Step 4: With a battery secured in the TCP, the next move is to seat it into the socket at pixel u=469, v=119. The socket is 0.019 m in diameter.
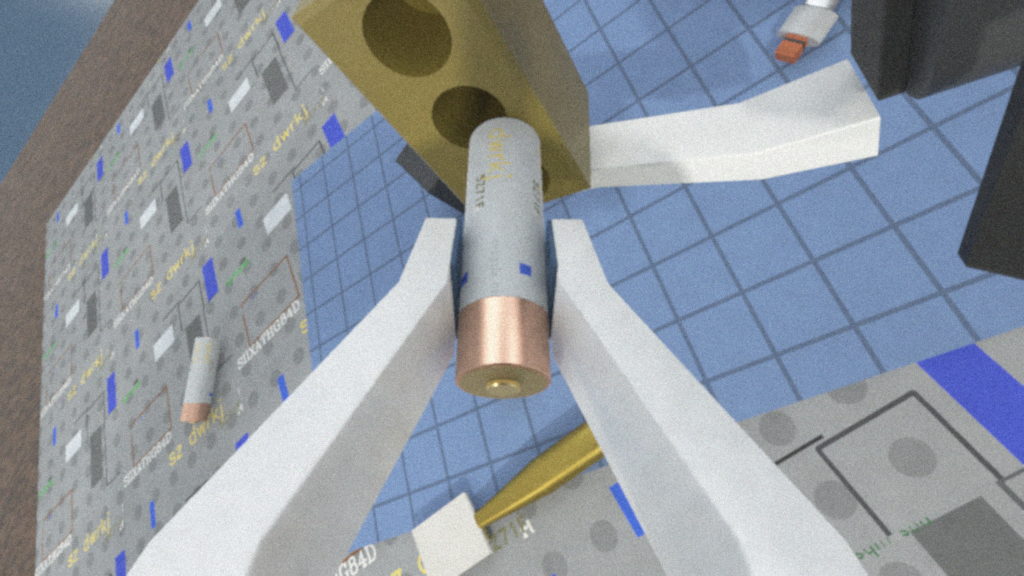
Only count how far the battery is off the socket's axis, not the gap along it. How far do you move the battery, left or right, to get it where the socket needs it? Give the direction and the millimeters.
10 mm left
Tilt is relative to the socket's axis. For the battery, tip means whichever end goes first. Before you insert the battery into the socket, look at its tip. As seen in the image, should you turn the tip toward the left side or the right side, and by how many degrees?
The right side, 4 degrees
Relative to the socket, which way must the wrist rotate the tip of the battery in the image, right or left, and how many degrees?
Right, 4 degrees
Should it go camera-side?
Yes.
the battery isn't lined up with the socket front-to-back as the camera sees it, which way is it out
back, away from the camera
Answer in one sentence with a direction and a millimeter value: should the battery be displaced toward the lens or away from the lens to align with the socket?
It should be displaced 6 mm toward the lens.
